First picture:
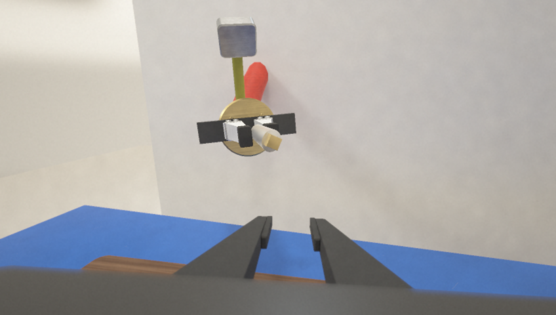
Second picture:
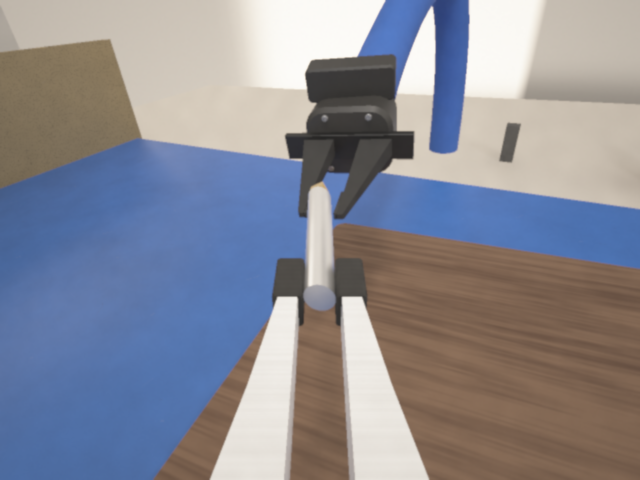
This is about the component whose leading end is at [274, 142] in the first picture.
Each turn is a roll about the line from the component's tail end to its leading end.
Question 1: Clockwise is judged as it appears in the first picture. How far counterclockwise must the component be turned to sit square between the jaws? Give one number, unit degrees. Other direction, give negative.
28
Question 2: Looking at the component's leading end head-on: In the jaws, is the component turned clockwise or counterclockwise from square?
Clockwise
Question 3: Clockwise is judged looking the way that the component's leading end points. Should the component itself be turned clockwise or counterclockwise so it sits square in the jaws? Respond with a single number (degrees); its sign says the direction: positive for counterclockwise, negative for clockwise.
-28
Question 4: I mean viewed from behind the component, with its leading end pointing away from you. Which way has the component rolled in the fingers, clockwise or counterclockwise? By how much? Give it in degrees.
Counterclockwise, 28°
